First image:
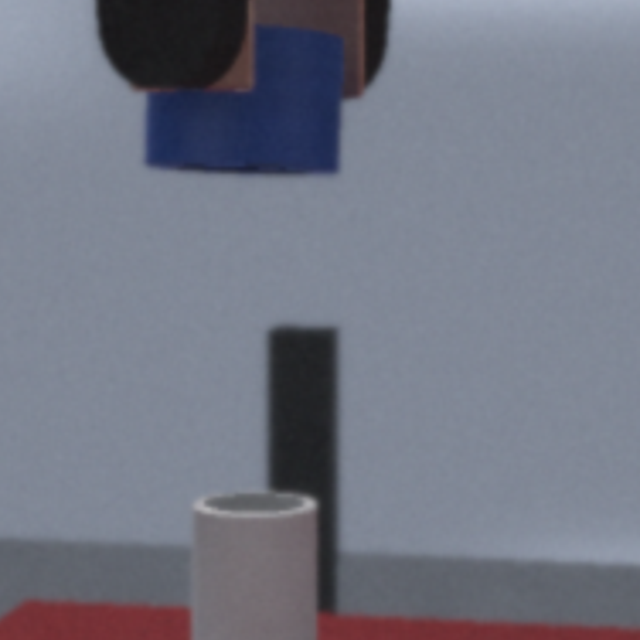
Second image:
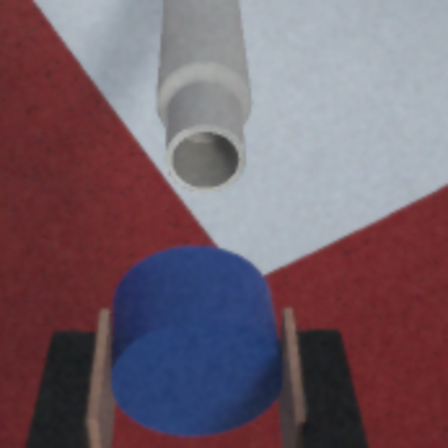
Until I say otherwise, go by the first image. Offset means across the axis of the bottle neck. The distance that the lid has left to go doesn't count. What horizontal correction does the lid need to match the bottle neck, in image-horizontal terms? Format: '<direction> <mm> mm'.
right 1.4 mm

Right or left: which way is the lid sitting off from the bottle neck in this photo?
left

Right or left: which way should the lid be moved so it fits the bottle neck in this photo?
right

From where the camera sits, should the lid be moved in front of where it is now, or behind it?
behind

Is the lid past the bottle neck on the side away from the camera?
No

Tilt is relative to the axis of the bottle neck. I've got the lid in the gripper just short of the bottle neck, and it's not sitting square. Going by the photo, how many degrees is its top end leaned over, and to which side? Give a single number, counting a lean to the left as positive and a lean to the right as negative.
-2°

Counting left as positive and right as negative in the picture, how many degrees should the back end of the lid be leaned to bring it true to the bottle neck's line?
2°

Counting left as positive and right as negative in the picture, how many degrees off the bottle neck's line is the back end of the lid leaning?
-2°

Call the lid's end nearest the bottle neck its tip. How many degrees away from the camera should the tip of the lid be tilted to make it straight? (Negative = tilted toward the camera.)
3°

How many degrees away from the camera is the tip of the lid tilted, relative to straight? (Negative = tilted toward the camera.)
-3°

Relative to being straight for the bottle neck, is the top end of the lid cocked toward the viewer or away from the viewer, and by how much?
Away from the viewer, 3°
